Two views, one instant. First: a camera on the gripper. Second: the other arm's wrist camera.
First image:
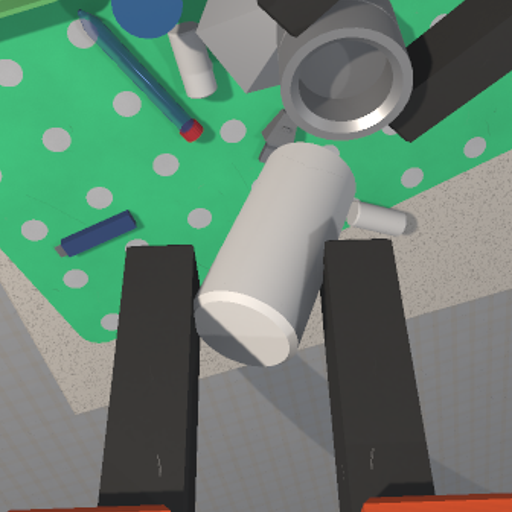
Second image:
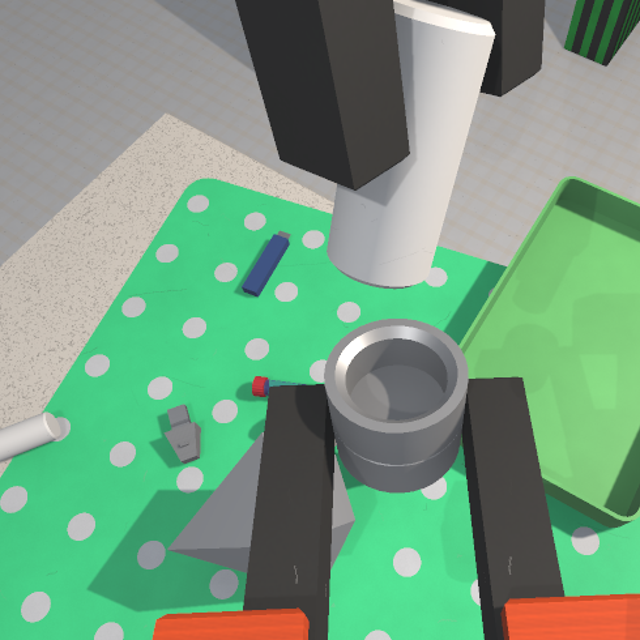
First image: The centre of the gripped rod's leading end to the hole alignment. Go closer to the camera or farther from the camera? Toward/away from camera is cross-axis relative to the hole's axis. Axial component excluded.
Closer

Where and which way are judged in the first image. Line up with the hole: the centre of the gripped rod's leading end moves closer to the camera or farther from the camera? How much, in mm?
9.9 mm closer

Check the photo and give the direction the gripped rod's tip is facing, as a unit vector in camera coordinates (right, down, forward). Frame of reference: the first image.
[0.32, -0.68, 0.66]

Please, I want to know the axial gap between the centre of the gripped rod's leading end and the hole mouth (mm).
14.3

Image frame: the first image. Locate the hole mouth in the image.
(346, 87)

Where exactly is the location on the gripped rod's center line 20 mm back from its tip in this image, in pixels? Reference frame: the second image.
(401, 156)

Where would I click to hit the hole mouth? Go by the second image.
(396, 371)

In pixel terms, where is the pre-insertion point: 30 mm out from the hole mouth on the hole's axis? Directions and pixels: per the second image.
(392, 247)

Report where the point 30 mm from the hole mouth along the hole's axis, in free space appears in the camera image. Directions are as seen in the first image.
(365, 184)

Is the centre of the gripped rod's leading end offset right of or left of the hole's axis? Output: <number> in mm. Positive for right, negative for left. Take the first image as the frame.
-9.8

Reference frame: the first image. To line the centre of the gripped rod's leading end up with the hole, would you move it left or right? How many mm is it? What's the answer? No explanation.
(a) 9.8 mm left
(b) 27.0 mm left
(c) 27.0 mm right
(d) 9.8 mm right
d

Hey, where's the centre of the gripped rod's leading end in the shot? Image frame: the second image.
(377, 265)

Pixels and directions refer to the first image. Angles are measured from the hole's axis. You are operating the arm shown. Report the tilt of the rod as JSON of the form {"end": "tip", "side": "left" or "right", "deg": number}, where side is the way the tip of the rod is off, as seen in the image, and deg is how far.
{"end": "tip", "side": "right", "deg": 20}

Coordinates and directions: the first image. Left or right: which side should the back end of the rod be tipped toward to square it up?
Right

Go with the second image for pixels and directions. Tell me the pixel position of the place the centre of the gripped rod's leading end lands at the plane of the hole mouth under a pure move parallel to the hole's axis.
(380, 318)

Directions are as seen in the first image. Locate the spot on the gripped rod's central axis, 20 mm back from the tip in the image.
(280, 245)

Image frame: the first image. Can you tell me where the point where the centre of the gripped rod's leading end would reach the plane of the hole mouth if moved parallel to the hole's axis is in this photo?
(306, 133)

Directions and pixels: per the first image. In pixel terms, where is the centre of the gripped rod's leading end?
(311, 176)

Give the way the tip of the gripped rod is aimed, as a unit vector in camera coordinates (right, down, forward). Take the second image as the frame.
[-0.22, 0.78, 0.59]

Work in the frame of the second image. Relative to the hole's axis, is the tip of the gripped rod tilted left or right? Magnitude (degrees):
14 degrees left
